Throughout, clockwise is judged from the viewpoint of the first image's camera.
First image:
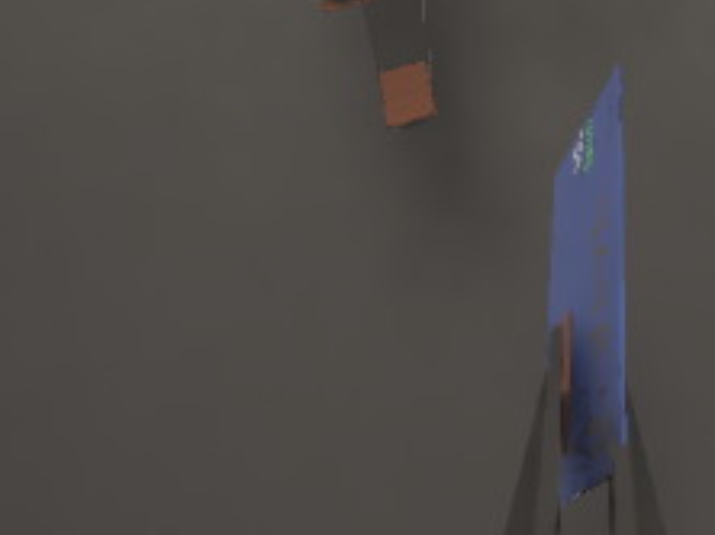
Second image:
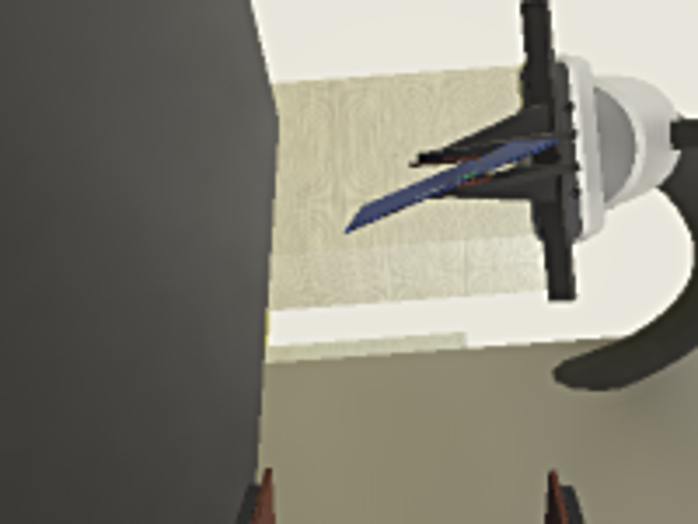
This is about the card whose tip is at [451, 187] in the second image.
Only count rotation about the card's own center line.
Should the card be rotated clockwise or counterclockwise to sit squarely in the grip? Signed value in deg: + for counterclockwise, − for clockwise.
17.0
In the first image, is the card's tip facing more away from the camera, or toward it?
away
